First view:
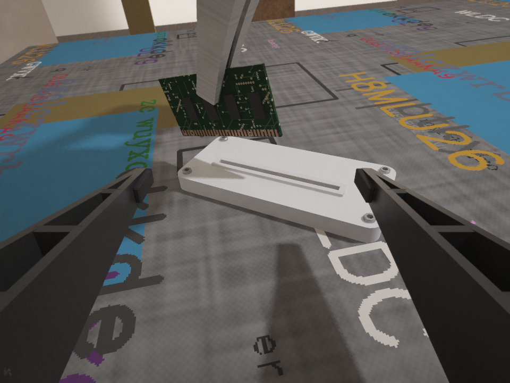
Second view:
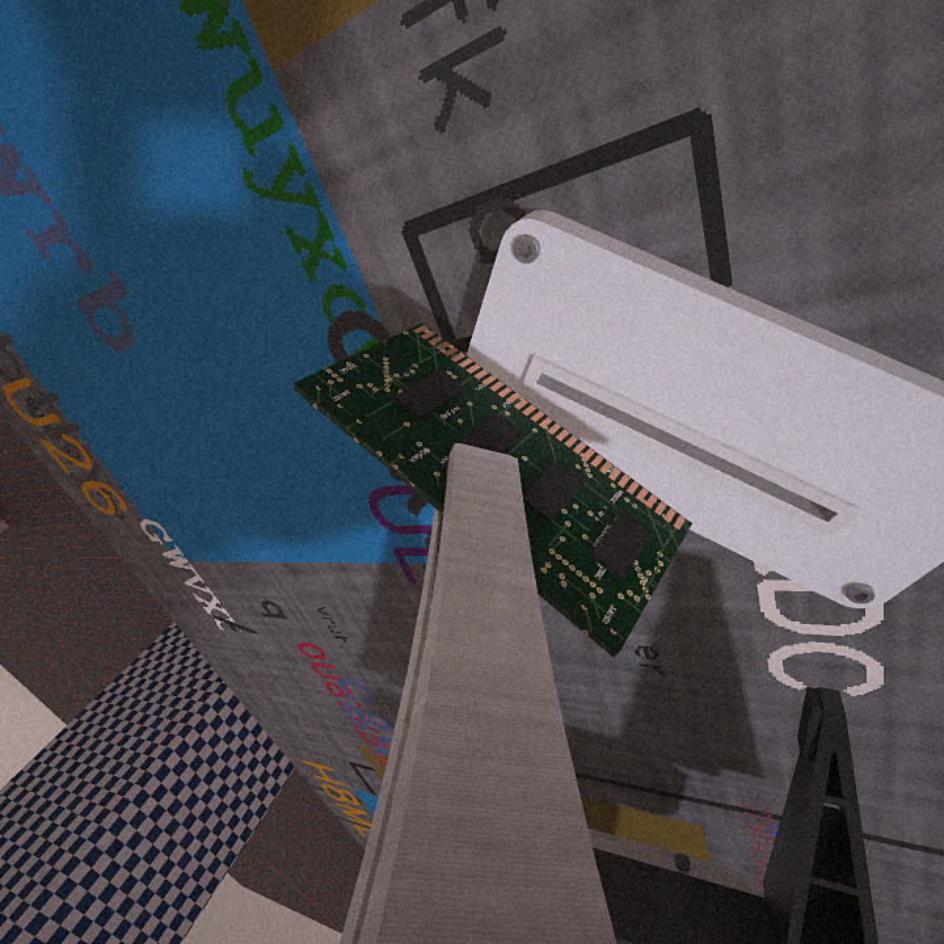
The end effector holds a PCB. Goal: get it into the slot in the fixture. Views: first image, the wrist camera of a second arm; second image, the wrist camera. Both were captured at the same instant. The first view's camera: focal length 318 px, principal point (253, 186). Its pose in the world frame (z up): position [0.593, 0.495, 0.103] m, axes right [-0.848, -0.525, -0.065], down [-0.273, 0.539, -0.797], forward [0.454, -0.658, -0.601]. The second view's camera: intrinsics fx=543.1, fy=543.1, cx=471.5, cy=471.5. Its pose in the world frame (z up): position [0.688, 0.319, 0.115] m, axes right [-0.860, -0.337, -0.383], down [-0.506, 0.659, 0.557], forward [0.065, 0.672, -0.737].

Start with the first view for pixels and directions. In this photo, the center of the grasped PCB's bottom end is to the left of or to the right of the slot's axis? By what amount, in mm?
left, 23 mm

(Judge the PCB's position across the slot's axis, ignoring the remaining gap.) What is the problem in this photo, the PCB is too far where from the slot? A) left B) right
A

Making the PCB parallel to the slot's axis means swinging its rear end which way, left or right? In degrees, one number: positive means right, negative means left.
12

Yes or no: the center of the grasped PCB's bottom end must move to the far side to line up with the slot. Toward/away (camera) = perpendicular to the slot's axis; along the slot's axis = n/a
no

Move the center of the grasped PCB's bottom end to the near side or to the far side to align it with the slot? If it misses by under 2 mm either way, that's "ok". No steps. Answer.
near side

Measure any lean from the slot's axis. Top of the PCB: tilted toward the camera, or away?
Away

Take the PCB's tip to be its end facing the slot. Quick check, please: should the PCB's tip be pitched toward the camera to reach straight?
No

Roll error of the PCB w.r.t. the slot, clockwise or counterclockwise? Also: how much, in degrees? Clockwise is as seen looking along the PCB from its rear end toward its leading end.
clockwise, 4 deg

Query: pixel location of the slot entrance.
(274, 173)

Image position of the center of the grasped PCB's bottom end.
(227, 135)

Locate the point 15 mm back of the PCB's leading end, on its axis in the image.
(218, 109)

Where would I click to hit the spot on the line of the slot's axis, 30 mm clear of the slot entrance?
(272, 119)

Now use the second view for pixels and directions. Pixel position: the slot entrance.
(680, 445)

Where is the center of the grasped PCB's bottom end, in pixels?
(546, 418)

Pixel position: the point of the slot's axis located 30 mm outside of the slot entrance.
(662, 537)

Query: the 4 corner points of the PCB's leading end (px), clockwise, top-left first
(427, 325), (687, 518), (682, 523), (425, 332)

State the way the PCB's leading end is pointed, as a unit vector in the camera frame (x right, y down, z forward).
[0.58, -0.48, 0.66]

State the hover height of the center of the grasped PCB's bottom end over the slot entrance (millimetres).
16 mm

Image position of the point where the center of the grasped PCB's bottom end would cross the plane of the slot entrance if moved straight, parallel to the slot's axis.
(567, 383)

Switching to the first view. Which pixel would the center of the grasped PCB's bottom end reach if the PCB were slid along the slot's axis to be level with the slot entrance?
(230, 161)

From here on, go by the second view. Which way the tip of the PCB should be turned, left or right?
It should be turned to the left.

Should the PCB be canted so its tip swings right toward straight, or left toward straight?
Left
